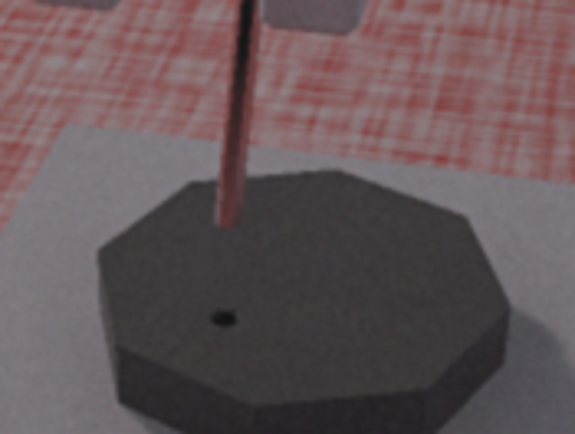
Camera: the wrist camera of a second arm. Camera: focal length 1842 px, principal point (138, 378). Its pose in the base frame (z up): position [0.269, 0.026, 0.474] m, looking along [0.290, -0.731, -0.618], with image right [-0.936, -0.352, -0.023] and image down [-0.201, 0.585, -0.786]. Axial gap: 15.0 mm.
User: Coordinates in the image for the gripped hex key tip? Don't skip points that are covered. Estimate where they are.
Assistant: (227, 224)
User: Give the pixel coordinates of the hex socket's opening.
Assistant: (225, 317)
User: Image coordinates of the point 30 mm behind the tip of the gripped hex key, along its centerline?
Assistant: (249, 6)
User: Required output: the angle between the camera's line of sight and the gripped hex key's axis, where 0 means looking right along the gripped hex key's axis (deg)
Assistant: 67 degrees
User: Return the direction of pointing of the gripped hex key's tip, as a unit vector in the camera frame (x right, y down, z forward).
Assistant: [-0.07, 0.88, 0.46]
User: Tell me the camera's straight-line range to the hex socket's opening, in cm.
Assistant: 25.6 cm
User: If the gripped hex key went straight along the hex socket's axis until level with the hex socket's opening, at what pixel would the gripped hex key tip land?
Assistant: (226, 314)
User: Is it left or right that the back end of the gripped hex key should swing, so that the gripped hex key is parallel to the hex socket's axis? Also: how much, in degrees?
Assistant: Left, 5 degrees
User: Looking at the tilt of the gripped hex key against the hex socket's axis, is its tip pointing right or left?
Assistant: Left
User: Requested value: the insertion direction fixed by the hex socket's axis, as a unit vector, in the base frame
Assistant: [0.00, 0.00, -1.00]
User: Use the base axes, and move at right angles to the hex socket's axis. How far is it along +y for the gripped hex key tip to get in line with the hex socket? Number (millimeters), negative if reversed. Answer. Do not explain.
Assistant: 0.7
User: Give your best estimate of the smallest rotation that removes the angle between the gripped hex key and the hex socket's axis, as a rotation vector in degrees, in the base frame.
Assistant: [-12, 1, 0]
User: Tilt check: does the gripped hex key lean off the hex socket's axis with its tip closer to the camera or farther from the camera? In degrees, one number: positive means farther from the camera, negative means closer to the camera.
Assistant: -11
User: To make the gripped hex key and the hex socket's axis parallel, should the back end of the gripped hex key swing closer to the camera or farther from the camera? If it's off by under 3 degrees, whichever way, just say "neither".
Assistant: Closer
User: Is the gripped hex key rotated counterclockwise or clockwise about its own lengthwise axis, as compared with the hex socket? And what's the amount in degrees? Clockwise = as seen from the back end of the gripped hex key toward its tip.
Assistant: Hard to tell from this view: probably between 25 degrees clockwise and 25 degrees counterclockwise. I'd look again from closer, or from another side.
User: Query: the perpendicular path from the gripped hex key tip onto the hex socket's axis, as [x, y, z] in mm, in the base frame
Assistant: [0.0, 0.7, 0.0]
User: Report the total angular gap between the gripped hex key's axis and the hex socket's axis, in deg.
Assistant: 12 degrees
